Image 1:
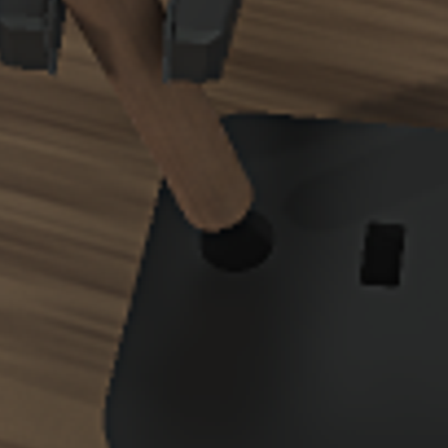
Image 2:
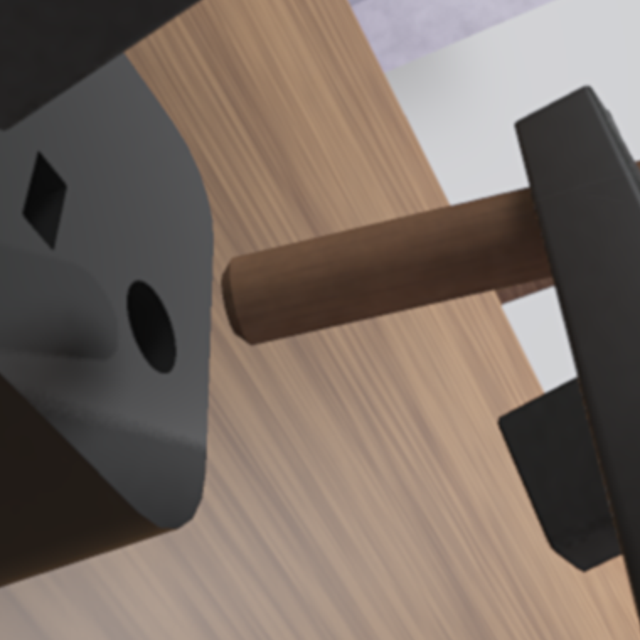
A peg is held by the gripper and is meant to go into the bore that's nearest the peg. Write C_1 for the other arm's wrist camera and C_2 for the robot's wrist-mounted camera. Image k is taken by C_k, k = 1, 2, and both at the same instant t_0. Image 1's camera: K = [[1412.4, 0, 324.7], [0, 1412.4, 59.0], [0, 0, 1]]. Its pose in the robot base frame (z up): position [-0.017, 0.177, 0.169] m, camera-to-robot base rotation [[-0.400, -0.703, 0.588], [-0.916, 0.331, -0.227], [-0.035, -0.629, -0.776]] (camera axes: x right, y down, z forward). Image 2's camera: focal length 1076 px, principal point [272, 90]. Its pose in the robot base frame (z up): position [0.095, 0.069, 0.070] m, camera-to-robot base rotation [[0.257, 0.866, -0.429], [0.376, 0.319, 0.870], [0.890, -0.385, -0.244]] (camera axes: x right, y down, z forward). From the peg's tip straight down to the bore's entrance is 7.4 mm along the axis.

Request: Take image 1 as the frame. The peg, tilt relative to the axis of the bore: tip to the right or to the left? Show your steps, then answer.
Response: Tip at [221, 205]
30 mm back along its center line: [132, 36]
If it were straight, that would be at [192, 33]
The difference has a component of 60.3 px to the left
At about 10.5 px/mm, that's 60.3 / 10.5 = 5.7 mm
Its tail end leans asin(5.7 / 30) = 11° that way, so its tip points to the right
=> right
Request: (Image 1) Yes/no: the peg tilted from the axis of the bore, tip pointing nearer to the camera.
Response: yes
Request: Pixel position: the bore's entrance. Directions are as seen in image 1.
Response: [237, 239]
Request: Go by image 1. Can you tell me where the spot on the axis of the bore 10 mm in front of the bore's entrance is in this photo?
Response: [229, 191]
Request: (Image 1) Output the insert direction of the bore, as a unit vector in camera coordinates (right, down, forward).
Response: [0.04, 0.63, 0.78]
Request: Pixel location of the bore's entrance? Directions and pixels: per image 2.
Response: [152, 326]
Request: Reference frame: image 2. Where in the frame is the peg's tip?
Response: [230, 304]
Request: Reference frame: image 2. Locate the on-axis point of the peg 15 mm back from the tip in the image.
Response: [394, 265]
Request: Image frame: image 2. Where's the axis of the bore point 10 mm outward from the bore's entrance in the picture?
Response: [250, 288]
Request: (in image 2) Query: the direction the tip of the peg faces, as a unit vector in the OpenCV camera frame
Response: [-0.96, 0.25, 0.12]
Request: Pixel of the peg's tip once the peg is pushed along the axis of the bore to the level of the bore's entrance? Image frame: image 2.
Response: [158, 331]
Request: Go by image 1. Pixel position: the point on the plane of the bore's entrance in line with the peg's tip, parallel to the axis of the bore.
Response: [227, 240]
